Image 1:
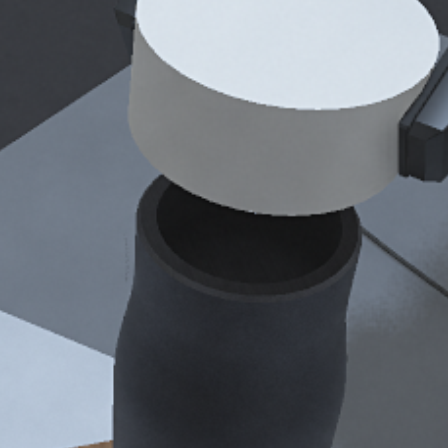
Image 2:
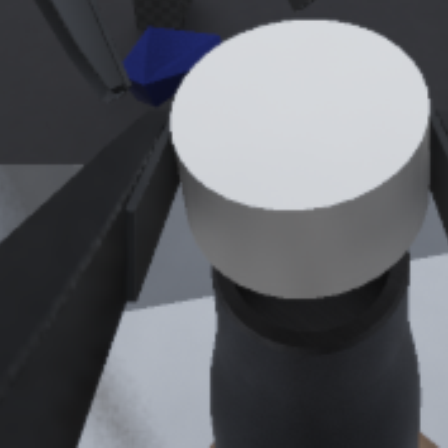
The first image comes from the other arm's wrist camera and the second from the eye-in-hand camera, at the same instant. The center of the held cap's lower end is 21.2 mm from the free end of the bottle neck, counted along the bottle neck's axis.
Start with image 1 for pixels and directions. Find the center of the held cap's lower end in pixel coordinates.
(266, 122)
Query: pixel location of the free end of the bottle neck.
(248, 218)
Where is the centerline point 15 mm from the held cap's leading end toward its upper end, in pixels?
(280, 50)
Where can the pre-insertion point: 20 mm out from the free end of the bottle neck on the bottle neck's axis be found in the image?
(260, 132)
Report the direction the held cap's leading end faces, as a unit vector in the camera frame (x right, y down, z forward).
[-0.04, 0.73, 0.69]
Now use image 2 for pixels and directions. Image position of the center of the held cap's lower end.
(307, 180)
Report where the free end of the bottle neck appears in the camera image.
(310, 248)
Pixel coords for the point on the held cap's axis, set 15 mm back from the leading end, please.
(301, 123)
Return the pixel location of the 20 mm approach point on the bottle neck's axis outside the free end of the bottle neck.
(307, 178)
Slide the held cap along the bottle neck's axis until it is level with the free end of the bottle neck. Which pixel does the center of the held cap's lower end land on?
(309, 255)
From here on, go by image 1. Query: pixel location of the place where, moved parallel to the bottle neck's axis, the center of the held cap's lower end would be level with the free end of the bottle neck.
(253, 214)
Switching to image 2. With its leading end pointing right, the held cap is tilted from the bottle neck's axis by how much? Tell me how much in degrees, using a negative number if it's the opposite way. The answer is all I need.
2.5
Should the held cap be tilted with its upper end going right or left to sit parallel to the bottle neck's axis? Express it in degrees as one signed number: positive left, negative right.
-2.5
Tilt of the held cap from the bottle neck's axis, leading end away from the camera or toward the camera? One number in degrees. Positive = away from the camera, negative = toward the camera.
0.5
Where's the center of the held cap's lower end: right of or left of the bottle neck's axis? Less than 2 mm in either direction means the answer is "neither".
neither
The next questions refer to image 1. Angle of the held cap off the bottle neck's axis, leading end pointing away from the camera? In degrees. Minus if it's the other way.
0.6
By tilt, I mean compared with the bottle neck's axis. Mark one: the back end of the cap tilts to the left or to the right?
right
